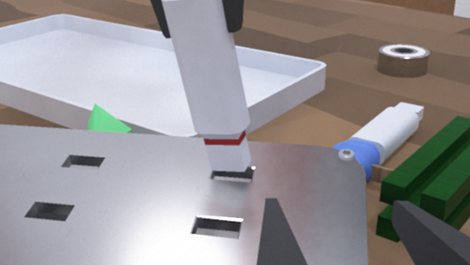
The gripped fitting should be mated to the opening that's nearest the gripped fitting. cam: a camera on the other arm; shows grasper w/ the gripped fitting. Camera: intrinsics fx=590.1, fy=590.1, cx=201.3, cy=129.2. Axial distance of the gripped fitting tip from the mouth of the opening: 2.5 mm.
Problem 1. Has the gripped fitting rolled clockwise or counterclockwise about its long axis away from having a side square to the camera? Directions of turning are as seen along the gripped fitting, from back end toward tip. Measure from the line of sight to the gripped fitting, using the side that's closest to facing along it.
clockwise
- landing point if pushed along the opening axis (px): (231, 173)
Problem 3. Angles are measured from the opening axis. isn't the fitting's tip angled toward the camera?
yes
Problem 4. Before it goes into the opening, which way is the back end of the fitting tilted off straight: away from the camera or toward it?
The back end is tilted 3° away from the camera.
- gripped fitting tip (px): (231, 166)
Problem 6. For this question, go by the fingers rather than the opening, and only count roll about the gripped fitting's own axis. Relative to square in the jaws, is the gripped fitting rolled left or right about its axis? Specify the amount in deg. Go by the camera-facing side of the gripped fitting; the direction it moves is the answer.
left, 3 degrees
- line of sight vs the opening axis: 55 degrees
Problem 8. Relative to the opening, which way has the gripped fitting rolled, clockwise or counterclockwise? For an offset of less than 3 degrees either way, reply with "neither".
clockwise
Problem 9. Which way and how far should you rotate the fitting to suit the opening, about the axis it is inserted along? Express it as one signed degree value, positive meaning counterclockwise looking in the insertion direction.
+11°
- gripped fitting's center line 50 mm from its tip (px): (193, 1)
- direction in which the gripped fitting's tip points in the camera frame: [0.21, 0.87, 0.45]
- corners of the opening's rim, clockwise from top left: (214, 164), (254, 167), (250, 181), (209, 178)
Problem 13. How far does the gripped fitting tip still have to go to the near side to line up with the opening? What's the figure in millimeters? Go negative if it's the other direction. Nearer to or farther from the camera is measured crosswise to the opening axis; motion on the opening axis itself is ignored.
-0.1
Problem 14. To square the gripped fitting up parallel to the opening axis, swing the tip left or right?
left
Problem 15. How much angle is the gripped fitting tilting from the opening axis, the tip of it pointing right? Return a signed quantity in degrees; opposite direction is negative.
10
